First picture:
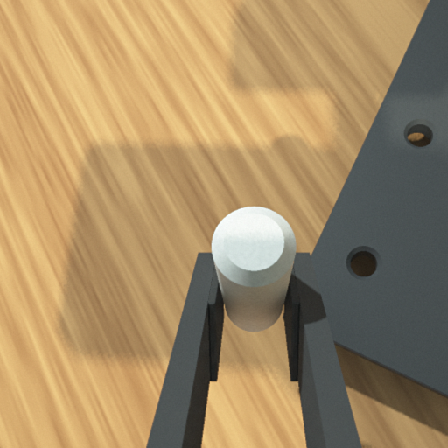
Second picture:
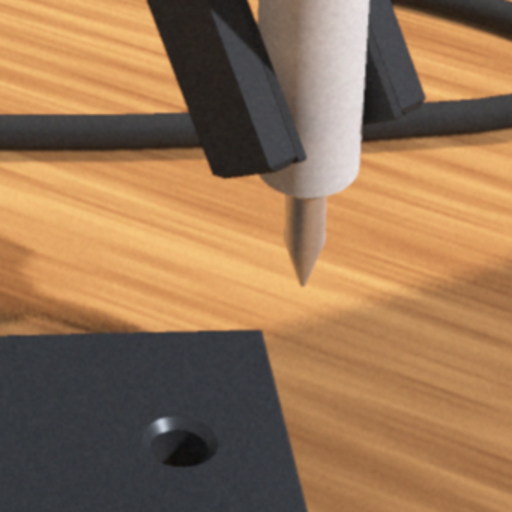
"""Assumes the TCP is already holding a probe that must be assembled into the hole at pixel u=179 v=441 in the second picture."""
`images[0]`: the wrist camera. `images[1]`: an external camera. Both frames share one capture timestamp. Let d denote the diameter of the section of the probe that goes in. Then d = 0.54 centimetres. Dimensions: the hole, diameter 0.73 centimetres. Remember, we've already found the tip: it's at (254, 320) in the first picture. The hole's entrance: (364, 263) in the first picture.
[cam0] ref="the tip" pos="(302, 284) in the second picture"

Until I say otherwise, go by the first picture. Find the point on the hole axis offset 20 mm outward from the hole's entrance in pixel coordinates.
(369, 244)

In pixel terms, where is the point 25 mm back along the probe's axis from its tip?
(254, 298)

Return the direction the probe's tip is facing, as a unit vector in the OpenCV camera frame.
[0.00, 0.37, 0.93]

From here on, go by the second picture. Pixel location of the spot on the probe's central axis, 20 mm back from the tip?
(306, 172)

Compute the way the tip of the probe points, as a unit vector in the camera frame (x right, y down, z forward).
[0.03, 0.75, 0.66]

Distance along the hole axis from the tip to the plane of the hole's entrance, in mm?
4.0 mm

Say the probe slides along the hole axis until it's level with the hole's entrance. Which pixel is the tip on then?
(299, 308)

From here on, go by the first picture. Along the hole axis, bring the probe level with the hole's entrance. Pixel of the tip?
(255, 322)

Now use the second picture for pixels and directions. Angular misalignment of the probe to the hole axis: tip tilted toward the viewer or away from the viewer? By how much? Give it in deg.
8° away

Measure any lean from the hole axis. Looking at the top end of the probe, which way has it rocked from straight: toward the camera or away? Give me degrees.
Toward the camera, 8°

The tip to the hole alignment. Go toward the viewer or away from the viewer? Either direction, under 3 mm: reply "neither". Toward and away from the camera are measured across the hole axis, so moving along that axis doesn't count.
toward

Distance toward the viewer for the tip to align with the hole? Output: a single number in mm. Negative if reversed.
30.5

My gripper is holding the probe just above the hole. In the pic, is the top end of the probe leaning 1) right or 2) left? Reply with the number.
2

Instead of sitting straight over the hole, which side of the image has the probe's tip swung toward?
Right

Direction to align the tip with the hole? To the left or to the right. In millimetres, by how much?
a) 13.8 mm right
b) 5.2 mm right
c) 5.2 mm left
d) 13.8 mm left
d
